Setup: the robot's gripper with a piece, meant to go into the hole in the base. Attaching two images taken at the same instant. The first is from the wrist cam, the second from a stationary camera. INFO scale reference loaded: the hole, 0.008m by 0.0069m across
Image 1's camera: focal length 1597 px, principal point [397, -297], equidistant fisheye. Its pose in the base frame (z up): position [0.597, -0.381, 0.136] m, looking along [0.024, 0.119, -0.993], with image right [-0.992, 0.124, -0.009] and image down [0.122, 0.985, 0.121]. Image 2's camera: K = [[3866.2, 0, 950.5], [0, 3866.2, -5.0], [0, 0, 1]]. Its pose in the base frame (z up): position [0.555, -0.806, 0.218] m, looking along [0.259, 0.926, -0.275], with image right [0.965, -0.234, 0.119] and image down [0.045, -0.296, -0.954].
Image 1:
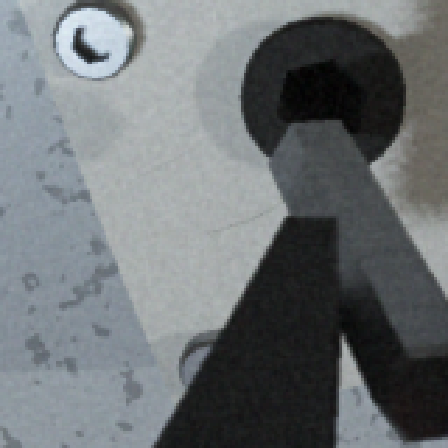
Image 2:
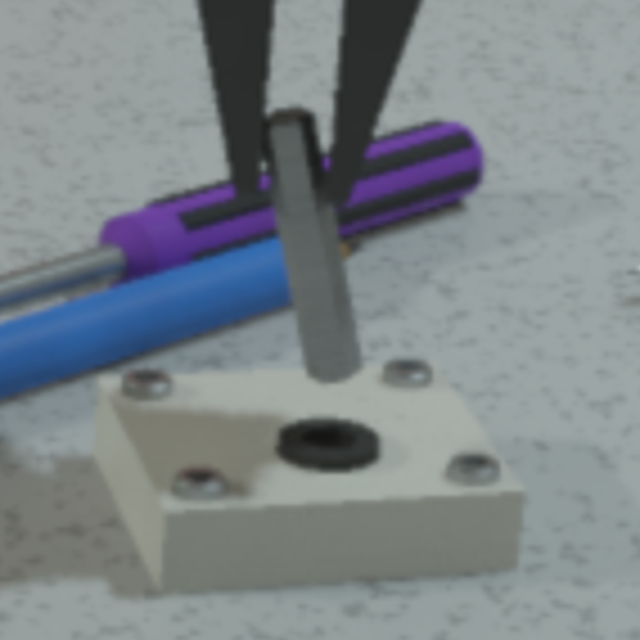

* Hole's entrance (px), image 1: [322, 102]
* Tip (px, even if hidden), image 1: [314, 158]
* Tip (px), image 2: [336, 374]
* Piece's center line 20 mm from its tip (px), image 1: [373, 272]
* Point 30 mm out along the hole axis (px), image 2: [346, 223]

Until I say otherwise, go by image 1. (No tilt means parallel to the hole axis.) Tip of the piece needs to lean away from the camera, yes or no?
No

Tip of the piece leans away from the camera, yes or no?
Yes
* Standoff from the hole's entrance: 8.4 mm

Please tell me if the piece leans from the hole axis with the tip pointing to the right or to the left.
Left
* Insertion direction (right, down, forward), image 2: [-0.12, 0.95, 0.28]
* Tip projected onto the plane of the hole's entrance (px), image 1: [320, 118]
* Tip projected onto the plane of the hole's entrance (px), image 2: [331, 433]
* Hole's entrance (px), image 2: [329, 437]

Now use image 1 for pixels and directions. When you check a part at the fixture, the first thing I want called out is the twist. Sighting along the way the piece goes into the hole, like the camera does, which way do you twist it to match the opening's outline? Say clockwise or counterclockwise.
counterclockwise

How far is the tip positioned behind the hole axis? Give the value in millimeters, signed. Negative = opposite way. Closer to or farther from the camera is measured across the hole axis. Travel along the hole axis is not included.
1.4
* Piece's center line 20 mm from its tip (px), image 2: [308, 233]
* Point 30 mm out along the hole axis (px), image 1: [297, 268]

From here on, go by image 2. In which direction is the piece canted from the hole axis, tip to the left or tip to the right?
Right
